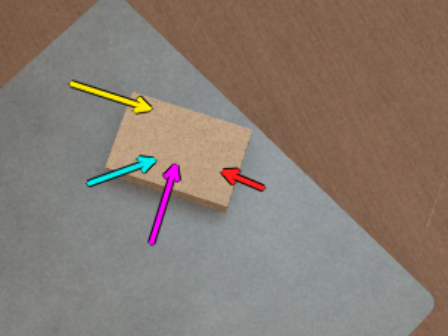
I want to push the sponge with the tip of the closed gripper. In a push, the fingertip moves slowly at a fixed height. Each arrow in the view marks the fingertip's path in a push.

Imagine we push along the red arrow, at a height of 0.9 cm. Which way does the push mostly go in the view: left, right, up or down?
left

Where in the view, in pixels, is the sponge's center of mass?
[179, 152]

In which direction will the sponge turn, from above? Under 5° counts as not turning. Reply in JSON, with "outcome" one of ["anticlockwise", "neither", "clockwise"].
{"outcome": "neither"}
